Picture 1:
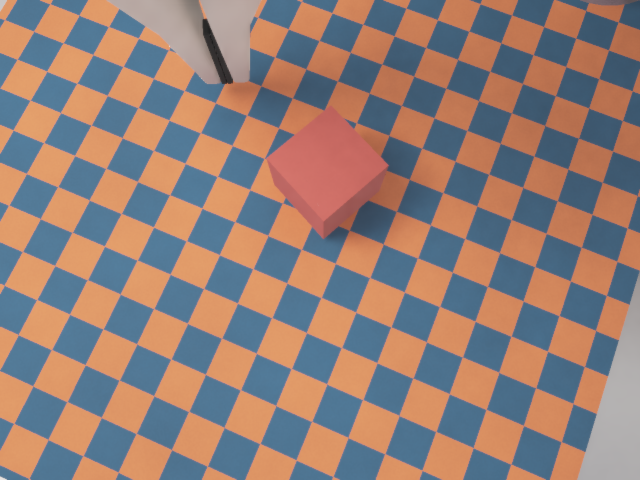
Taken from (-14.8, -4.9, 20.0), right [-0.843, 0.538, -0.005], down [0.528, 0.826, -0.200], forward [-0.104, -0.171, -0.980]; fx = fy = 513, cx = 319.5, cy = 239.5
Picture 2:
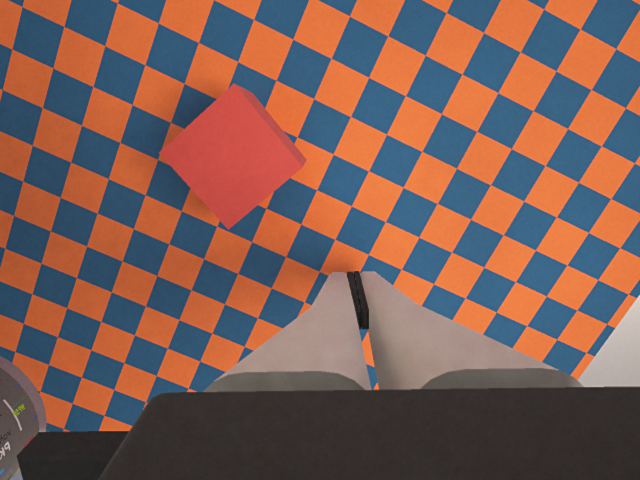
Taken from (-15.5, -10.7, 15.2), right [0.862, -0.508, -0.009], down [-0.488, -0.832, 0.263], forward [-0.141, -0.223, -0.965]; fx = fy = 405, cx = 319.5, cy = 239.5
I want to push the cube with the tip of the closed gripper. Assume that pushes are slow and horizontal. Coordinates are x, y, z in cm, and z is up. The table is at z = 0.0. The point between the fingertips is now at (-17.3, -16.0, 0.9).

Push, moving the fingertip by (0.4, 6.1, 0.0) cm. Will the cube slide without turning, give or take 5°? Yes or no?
No

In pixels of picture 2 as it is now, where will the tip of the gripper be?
(275, 128)

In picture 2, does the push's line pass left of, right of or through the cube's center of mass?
Right of it

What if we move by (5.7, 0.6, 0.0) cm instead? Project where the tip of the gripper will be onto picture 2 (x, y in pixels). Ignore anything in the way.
(487, 187)

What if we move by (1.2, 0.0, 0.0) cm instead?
(382, 262)

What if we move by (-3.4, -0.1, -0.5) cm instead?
(278, 315)
